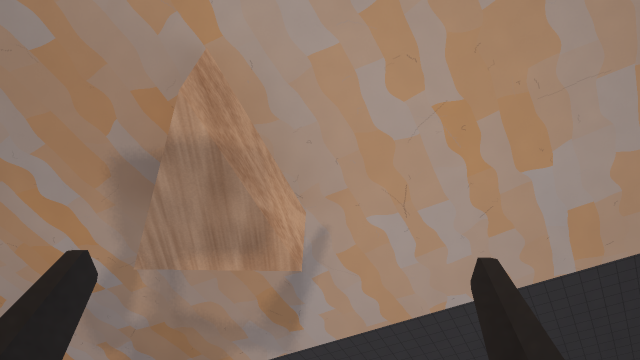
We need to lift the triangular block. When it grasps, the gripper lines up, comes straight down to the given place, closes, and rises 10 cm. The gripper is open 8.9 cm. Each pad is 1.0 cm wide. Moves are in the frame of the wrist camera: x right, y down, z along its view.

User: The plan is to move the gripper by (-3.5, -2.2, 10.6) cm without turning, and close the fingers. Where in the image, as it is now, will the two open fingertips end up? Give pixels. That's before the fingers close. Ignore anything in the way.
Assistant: (133, 173) and (321, 176)

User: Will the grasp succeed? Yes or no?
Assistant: Yes

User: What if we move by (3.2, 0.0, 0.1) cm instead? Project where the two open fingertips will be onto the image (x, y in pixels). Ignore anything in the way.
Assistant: (229, 261) and (608, 268)

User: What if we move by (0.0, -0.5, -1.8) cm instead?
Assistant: (46, 252) and (505, 261)

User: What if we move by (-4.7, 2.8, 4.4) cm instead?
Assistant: (20, 322) and (286, 328)

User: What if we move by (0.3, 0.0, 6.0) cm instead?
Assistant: (182, 231) and (424, 235)

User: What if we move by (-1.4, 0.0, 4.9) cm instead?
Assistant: (125, 235) and (383, 240)

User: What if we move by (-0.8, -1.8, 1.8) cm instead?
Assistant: (98, 185) and (423, 190)

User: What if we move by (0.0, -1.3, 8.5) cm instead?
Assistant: (195, 194) and (404, 198)
